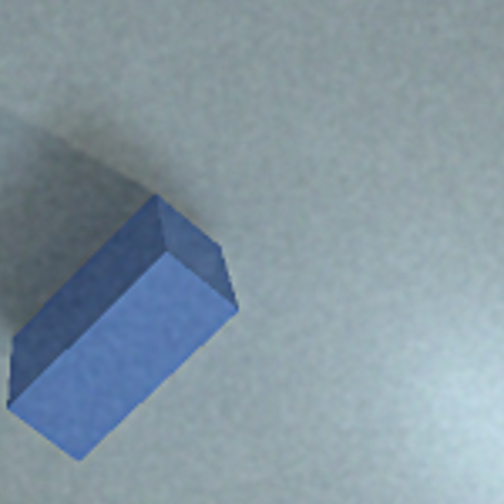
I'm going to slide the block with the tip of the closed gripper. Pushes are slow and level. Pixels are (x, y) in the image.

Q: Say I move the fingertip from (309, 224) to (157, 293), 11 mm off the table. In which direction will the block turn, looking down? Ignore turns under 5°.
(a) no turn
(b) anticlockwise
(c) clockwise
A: a
